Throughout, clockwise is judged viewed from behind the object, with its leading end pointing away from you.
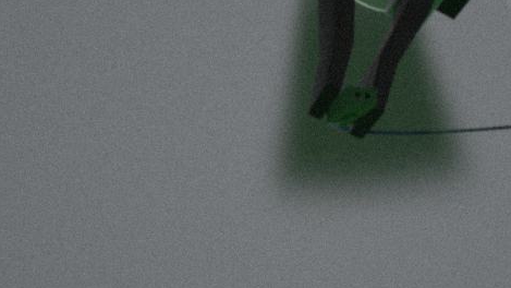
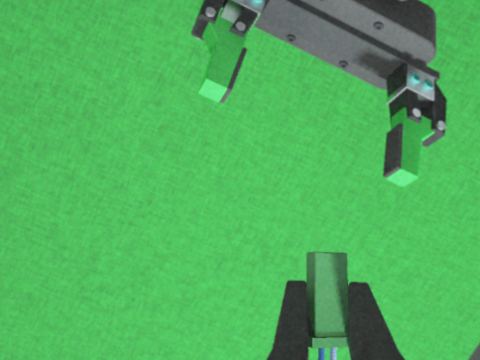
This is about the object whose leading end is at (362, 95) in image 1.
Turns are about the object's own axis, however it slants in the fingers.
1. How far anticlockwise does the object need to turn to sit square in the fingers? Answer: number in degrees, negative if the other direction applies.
23

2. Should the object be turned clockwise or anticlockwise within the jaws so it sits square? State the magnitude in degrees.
23° anticlockwise
